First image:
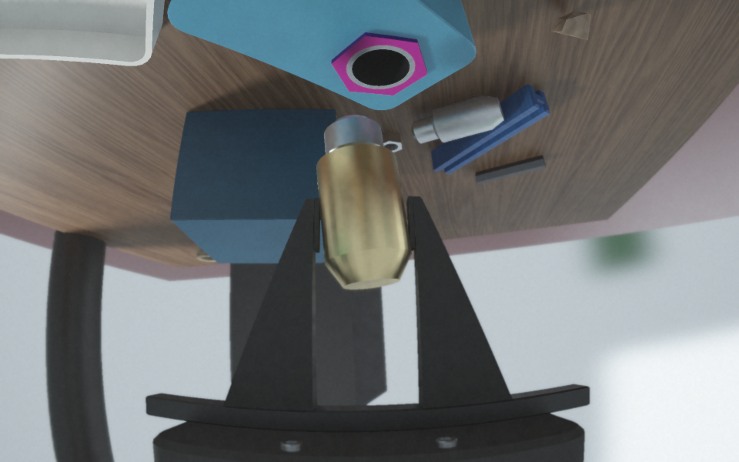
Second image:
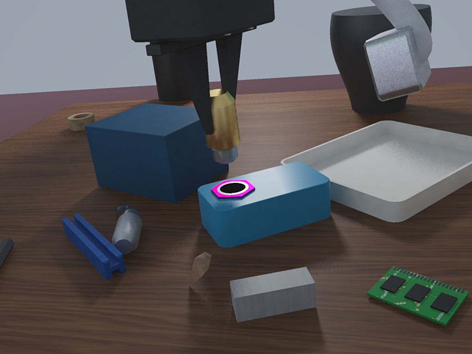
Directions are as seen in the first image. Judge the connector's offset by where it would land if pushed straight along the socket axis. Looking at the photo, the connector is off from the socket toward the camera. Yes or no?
No
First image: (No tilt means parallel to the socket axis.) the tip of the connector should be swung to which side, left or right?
right
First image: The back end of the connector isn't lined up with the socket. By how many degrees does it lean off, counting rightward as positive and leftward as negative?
+4.2°
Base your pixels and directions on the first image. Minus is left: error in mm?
-10.4 mm
